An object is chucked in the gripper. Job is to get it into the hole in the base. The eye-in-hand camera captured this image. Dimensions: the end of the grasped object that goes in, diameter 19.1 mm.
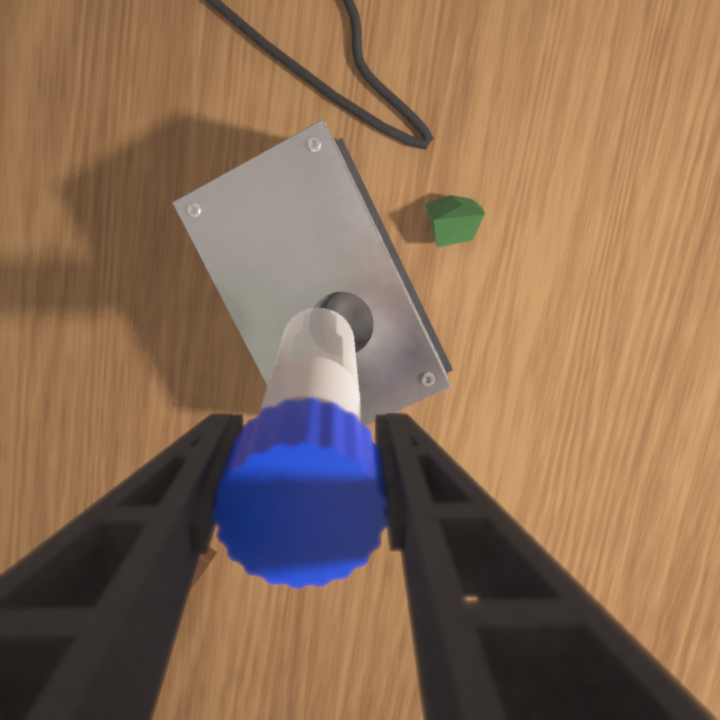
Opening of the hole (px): [341, 324]
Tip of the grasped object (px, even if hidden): [318, 341]
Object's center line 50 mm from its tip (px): [309, 429]
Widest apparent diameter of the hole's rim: 65 px
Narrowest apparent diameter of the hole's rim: 64 px
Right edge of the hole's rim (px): [373, 324]
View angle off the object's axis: 19°
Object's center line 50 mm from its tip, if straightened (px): [273, 375]
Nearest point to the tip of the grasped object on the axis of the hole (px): [330, 332]

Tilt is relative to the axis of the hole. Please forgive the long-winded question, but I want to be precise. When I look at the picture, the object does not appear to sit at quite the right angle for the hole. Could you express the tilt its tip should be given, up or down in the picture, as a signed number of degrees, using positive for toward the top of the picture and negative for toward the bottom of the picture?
-12°

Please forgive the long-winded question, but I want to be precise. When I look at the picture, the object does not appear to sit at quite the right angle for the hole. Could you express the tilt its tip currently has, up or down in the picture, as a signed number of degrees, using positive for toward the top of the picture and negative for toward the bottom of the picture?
+12°

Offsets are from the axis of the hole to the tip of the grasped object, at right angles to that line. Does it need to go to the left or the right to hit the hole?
right

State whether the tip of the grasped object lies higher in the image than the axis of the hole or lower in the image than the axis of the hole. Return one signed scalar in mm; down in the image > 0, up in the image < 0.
2.4

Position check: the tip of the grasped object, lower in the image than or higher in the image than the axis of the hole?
Lower

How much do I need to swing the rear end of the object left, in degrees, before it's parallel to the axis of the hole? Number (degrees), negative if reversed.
7

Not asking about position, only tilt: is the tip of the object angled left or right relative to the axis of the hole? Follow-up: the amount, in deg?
Left, 7°
